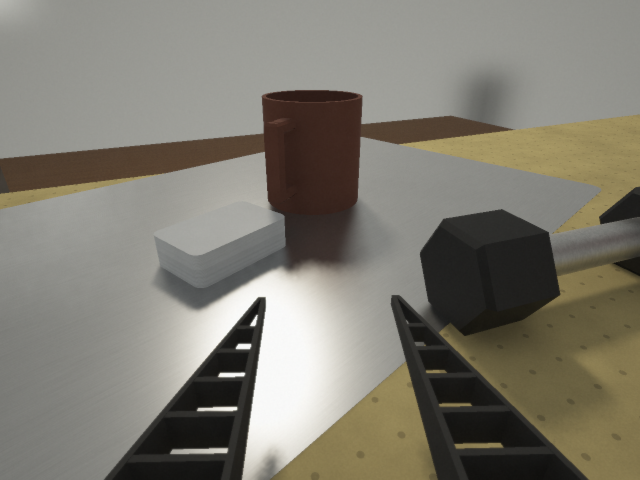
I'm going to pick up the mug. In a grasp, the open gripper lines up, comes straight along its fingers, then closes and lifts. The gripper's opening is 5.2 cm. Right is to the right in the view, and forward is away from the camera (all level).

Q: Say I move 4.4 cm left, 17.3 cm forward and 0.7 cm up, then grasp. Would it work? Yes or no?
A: Yes

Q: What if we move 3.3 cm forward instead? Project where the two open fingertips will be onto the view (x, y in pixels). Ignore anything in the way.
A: [274, 260] and [380, 259]

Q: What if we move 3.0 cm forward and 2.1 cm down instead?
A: [276, 299] and [378, 298]
